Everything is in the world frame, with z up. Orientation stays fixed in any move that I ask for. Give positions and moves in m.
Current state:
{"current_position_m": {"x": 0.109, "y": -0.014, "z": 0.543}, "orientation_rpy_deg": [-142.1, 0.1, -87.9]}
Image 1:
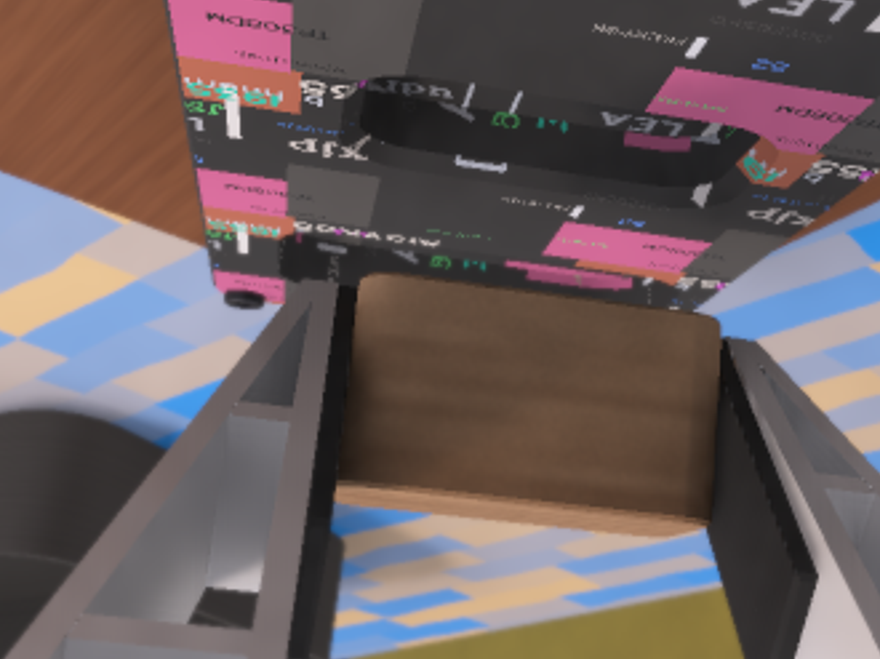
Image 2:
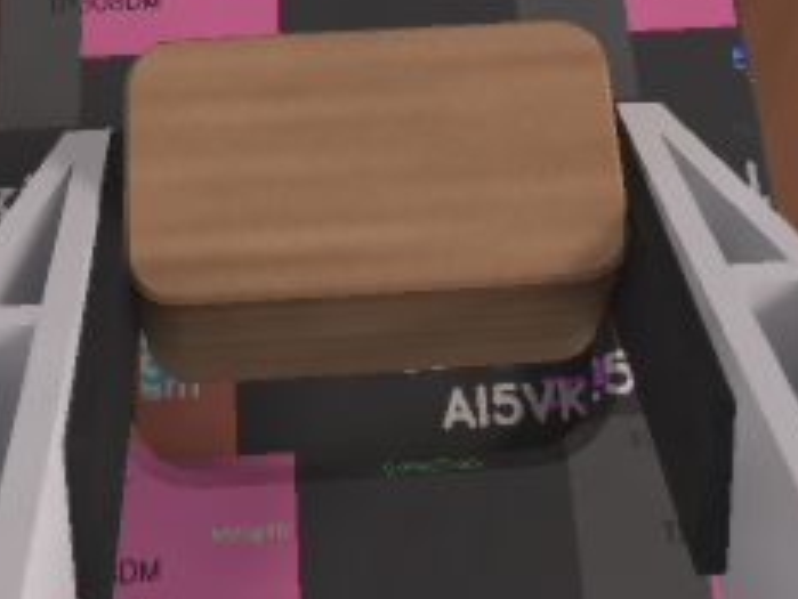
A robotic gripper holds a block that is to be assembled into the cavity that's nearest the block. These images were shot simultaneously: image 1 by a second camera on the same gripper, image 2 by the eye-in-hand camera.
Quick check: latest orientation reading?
[-142.1, 0.1, -87.9]
